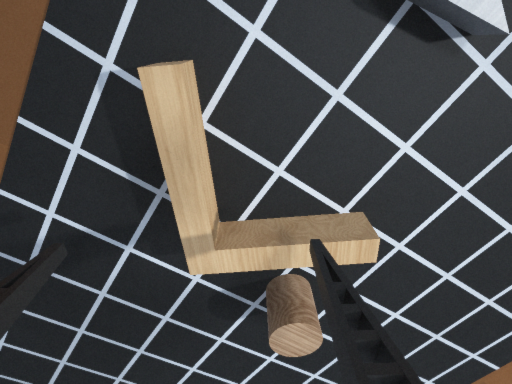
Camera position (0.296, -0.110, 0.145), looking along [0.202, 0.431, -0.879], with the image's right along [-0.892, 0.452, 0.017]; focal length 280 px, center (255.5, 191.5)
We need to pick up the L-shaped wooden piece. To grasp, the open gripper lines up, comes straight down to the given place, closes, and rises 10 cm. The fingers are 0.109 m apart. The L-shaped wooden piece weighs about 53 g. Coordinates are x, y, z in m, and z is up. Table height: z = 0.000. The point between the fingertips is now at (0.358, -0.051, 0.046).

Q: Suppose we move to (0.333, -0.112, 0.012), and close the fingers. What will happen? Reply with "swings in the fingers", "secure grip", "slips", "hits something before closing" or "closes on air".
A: secure grip
